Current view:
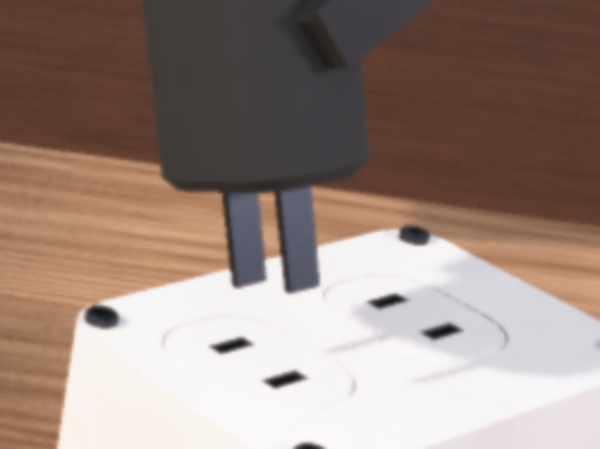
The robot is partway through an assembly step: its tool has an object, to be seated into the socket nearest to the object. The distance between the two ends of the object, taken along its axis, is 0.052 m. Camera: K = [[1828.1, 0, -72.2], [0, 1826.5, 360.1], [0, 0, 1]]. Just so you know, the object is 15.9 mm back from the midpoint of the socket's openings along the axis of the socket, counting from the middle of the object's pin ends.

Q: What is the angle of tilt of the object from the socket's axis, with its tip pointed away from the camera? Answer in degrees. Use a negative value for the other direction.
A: -14
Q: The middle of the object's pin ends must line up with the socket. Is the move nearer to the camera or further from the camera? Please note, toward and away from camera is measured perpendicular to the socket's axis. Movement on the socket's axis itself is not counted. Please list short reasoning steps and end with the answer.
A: Tip at (275,288), socket at (257,362)
Gap along the axis ≈ 15.9 mm
Pushed straight in, it lands at (257,374)
Its miss has a component of 12.2 px nearer to the camera
Scale that way ≈ 2.8 px/mm
Offset = 12.2 / 2.8 = 4.4 mm
Final answer: Further
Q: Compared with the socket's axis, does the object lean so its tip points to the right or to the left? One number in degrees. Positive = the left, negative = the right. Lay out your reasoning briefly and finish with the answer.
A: Tip at (275,288)
30 mm back along its center line: (256,100)
If it were straight, that would be at (312,112)
The difference has a component of 57.5 px to the left
At about 6.58 px/mm, that's 57.5 / 6.58 = 8.7 mm
Its top leans asin(8.7 / 30) = 17° that way, so its tip points to the right
Final answer: -17
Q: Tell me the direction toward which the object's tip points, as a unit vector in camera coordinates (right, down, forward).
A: [0.14, 0.97, 0.20]
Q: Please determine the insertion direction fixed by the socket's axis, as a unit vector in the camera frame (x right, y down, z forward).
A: [-0.09, 0.87, 0.48]
